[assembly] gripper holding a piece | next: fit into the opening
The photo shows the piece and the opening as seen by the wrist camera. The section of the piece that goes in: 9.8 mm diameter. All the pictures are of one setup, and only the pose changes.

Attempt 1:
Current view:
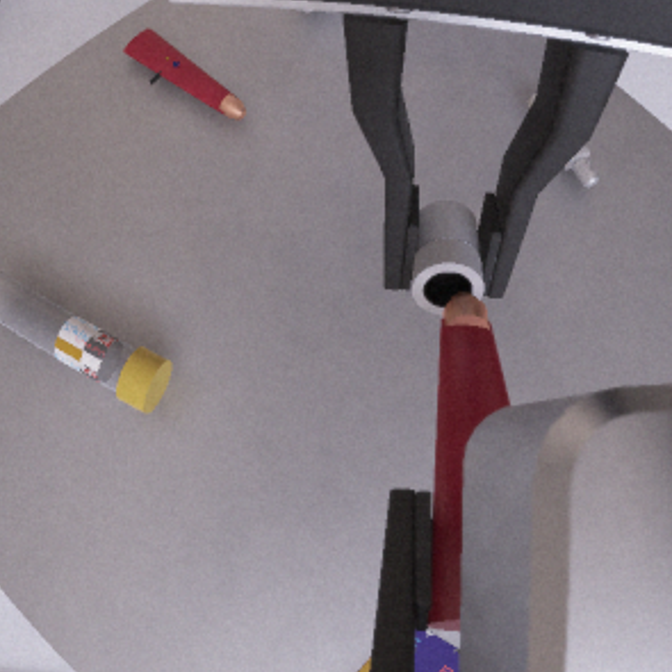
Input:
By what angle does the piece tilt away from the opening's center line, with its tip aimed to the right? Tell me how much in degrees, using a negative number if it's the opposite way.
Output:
-1
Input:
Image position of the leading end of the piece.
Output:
x=463, y=300
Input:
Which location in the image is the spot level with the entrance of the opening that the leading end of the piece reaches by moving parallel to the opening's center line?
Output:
x=463, y=299
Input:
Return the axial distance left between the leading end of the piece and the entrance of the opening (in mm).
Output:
0.3 mm

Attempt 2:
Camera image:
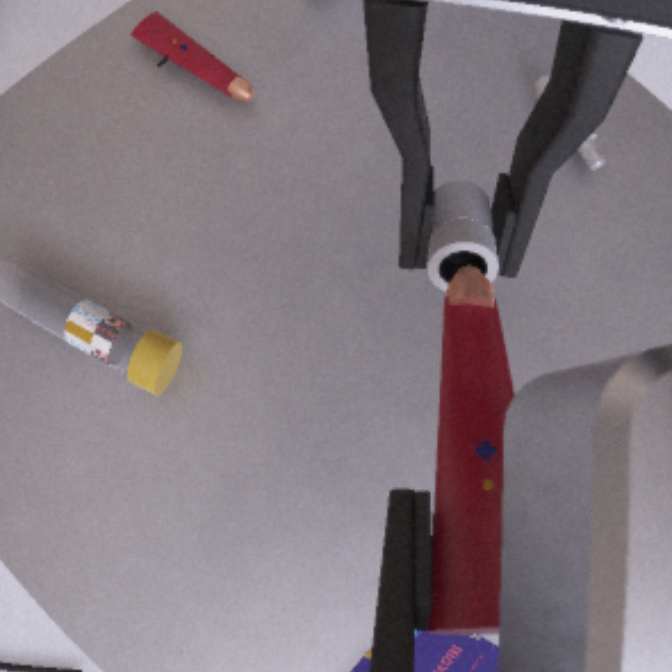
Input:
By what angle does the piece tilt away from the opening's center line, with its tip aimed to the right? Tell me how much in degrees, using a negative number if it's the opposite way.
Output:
0
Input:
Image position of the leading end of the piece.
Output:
x=468, y=273
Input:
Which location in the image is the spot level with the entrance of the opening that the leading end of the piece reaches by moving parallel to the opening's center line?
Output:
x=467, y=259
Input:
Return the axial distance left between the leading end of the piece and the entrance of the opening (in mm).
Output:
4.8 mm

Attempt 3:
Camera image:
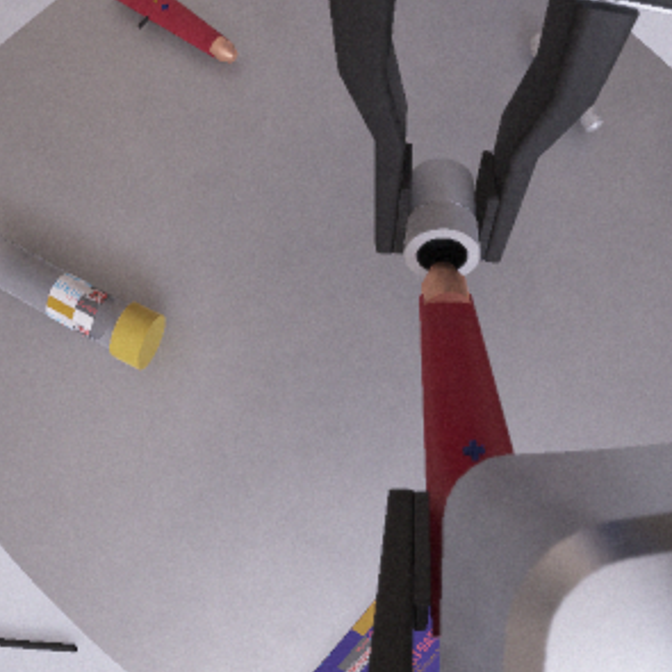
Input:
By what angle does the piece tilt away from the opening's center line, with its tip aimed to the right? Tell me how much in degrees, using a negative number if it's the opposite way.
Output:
-6
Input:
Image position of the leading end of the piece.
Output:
x=441, y=269
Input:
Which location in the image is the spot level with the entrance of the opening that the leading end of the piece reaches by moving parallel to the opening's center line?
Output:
x=441, y=264
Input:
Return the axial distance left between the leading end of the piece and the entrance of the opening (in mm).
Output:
1.5 mm

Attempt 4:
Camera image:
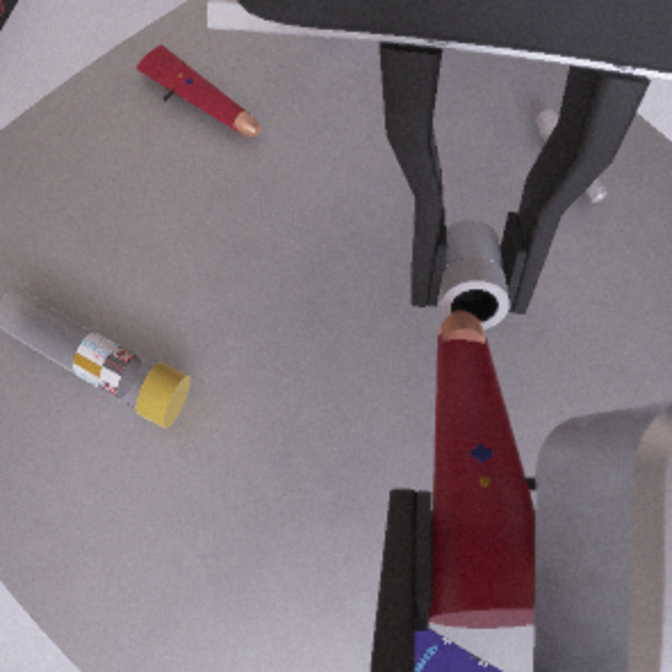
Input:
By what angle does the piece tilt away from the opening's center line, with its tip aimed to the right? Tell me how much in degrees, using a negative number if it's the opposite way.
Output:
-2
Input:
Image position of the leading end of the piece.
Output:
x=459, y=318
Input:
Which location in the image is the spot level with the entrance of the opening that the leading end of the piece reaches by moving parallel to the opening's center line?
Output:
x=459, y=313
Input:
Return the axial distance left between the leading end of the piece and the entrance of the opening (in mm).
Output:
1.8 mm

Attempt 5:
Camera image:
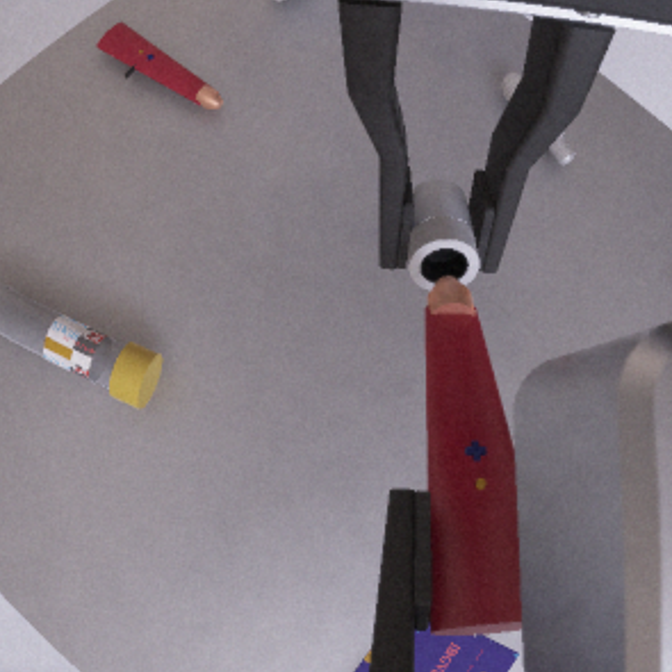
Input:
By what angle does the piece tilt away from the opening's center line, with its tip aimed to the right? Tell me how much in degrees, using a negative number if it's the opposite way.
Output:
0
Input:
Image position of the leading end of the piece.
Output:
x=447, y=284
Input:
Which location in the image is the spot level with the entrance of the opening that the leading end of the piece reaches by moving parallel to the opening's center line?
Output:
x=444, y=266
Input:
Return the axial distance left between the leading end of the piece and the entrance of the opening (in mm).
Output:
5.9 mm

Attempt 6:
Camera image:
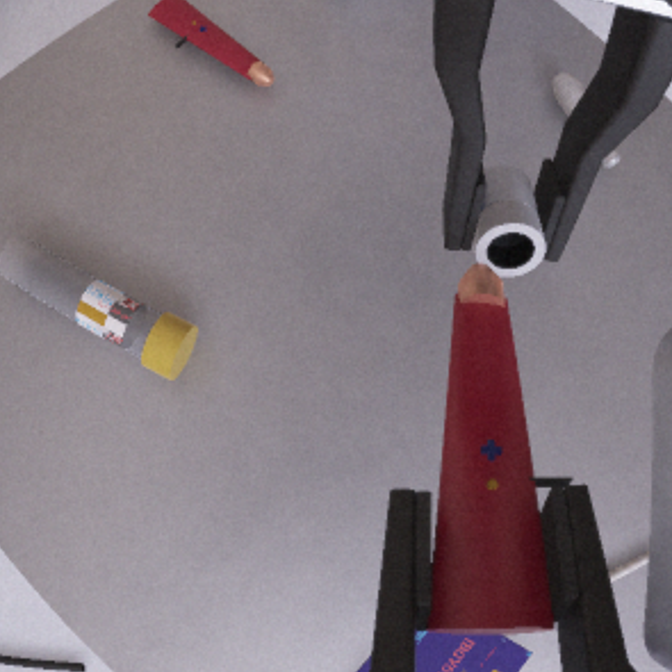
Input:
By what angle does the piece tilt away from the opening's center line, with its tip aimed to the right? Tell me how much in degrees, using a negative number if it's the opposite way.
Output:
2
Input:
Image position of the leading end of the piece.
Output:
x=479, y=271
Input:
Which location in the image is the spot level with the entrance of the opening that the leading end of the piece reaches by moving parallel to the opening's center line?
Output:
x=477, y=249
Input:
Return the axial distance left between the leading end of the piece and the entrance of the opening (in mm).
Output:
7.4 mm

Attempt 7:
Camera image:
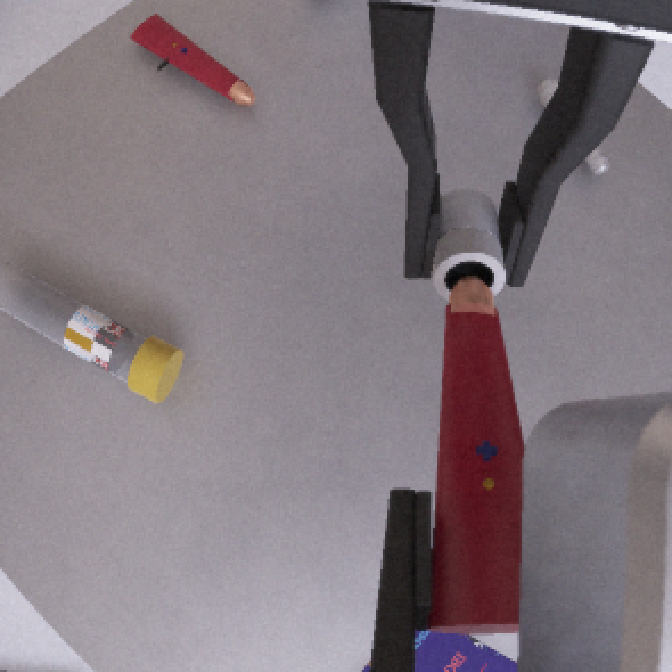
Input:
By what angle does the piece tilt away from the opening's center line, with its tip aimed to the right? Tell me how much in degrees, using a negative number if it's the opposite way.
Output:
0
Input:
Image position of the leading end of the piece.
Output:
x=470, y=283
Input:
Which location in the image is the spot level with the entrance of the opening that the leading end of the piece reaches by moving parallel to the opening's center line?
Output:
x=469, y=279
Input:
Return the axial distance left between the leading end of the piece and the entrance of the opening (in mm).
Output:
1.3 mm

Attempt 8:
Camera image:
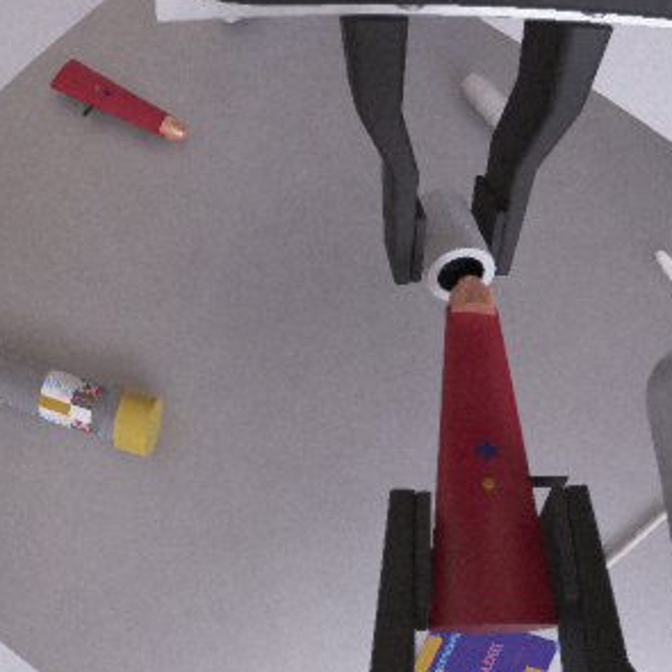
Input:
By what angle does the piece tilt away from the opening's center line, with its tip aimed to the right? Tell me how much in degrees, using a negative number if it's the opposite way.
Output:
12
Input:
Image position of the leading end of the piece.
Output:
x=470, y=283
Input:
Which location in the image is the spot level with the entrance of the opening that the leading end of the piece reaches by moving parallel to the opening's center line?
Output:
x=464, y=269
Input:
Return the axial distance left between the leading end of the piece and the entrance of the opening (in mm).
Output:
4.9 mm
